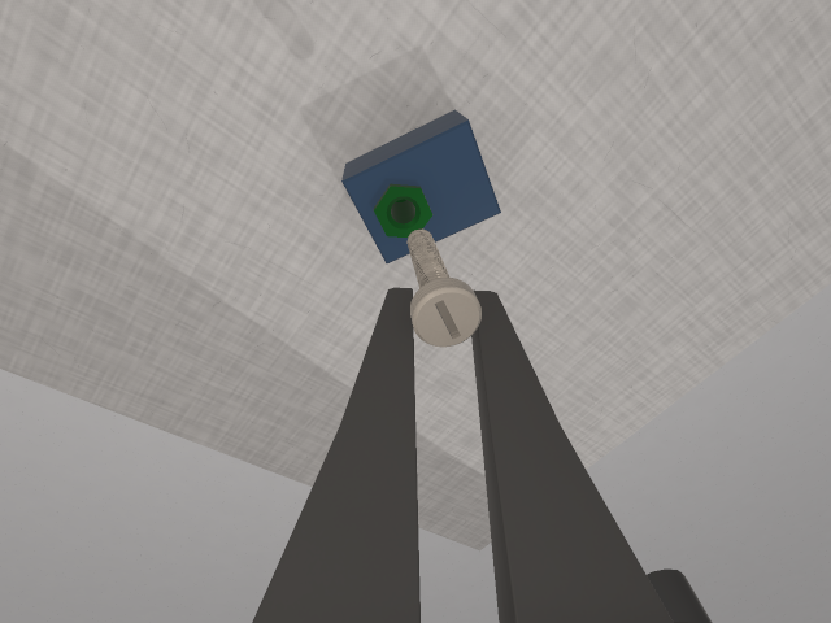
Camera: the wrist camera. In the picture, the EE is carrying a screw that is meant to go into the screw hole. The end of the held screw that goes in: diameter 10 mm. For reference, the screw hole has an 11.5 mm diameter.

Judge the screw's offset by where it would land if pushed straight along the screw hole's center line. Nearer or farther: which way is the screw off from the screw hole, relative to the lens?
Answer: Nearer
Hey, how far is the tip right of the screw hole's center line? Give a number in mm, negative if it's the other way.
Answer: 4.1
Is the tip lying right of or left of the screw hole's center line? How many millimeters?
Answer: Right, 4.1 mm
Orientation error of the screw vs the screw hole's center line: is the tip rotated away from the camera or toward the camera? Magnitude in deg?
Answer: Toward, 1 degree
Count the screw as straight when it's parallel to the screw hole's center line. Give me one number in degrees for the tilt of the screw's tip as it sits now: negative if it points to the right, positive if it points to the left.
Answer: +2°
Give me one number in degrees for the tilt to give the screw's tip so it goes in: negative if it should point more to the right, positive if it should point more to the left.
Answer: -2°
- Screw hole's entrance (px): (403, 213)
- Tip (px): (419, 241)
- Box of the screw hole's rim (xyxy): [391, 200, 416, 225]
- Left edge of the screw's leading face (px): (407, 244)
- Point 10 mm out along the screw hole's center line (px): (405, 220)
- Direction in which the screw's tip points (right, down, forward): [-0.14, -0.52, 0.85]
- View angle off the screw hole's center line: 19 degrees
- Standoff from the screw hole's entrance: 41.0 mm
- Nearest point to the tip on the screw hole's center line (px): (410, 248)
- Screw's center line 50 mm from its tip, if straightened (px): (437, 310)
